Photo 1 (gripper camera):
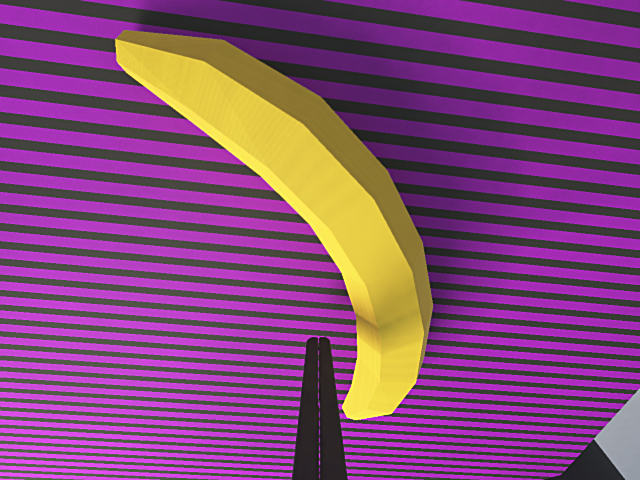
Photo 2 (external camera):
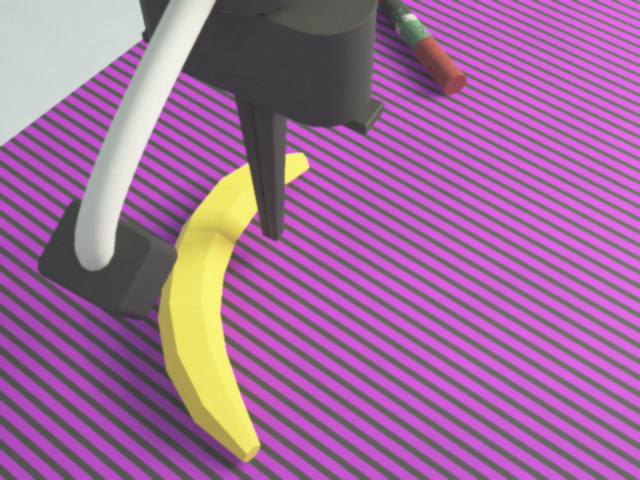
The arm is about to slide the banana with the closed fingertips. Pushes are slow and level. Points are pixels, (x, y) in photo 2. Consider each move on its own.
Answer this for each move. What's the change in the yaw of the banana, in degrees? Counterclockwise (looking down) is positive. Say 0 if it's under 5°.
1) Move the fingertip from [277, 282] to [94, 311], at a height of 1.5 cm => -33
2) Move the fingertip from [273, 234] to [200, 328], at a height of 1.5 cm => -8
